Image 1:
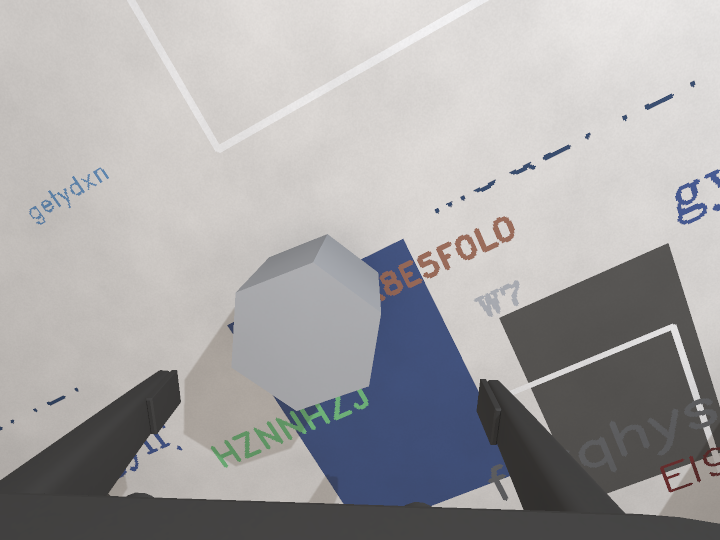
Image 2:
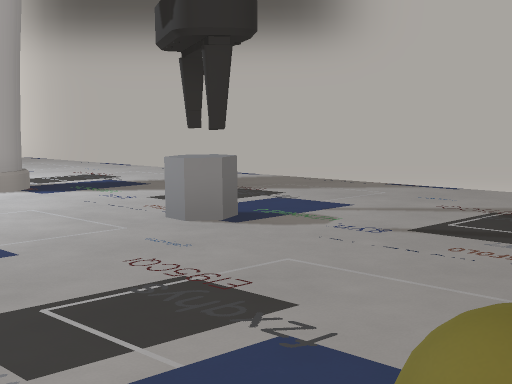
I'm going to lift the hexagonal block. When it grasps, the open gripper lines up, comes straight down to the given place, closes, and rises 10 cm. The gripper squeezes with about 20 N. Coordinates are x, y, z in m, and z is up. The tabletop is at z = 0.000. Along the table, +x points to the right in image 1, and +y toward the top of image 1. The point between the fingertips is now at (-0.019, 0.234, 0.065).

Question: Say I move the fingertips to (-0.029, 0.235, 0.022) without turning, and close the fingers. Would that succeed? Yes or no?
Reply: Yes

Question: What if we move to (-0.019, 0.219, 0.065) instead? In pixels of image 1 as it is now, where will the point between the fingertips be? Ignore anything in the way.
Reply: (329, 435)

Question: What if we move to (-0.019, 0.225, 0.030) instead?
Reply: (337, 360)
